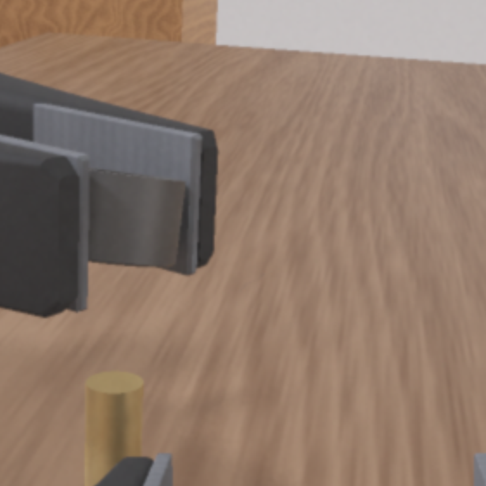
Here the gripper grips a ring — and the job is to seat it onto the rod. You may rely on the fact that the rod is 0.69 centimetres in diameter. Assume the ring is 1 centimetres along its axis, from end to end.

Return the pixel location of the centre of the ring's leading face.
(103, 257)
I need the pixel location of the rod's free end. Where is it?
(114, 382)
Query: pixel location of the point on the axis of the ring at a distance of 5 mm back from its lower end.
(108, 214)
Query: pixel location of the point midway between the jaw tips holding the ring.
(143, 220)
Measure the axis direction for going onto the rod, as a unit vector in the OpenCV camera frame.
[-0.07, 0.96, 0.27]
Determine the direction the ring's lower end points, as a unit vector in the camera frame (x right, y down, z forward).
[-0.13, 0.99, 0.06]
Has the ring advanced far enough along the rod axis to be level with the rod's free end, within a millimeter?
No
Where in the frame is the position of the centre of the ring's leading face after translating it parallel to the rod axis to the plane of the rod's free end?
(101, 384)
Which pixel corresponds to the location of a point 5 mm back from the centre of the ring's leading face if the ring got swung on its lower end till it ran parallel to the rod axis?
(104, 215)
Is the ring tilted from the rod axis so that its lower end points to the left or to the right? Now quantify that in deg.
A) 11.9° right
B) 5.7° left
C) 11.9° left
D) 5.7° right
B
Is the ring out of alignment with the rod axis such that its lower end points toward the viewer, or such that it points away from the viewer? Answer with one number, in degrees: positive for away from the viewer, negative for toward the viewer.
-11.4
